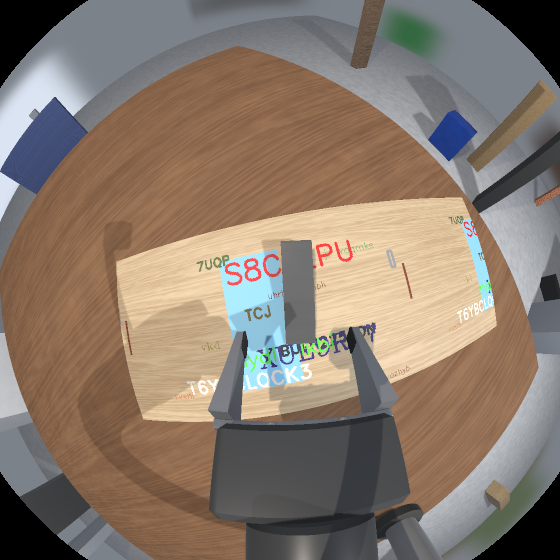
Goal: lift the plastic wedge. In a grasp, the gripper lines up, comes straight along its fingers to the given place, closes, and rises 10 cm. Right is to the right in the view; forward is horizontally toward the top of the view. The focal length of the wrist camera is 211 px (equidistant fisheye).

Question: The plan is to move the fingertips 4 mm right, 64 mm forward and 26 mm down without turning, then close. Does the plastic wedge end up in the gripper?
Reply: No

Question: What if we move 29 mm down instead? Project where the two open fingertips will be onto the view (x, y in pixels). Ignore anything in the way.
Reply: (252, 333) and (338, 329)

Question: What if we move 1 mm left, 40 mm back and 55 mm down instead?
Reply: (255, 369) and (329, 366)

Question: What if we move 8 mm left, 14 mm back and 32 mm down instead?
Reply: (244, 348) and (328, 345)

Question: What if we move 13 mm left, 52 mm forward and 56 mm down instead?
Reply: (244, 278) and (317, 276)
